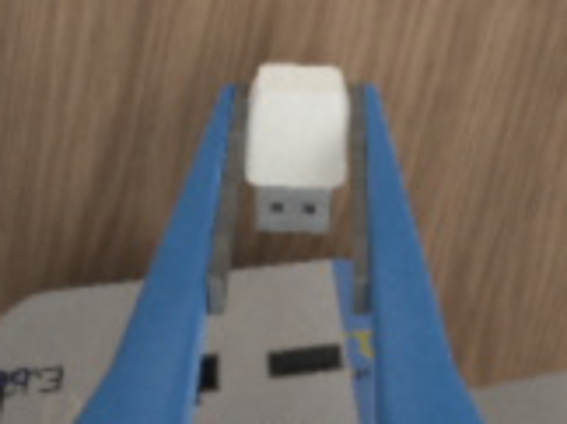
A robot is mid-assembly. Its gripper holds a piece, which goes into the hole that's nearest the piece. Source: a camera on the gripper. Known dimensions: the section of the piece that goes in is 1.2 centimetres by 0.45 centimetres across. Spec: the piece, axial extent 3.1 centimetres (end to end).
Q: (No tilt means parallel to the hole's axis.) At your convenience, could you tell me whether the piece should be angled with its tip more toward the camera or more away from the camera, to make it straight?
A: Toward
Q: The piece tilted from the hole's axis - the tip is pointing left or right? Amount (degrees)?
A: Left, 4°
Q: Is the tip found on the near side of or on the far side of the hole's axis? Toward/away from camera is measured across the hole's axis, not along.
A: Far side
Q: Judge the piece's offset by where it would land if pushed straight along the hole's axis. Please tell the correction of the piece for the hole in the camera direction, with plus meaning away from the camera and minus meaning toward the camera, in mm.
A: -3.6 mm
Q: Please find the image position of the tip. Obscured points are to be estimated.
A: (292, 221)
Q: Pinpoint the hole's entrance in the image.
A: (305, 360)
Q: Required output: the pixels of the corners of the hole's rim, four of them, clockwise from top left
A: (267, 353), (339, 344), (343, 368), (269, 378)
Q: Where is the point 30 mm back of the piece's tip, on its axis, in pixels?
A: (299, 86)
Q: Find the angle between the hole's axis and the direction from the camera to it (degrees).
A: 44°
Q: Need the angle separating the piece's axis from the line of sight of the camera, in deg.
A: 40°
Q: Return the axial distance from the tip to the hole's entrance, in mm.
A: 26.2 mm
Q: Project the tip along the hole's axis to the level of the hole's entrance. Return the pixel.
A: (297, 344)
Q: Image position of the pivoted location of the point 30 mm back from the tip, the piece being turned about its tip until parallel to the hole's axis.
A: (286, 65)
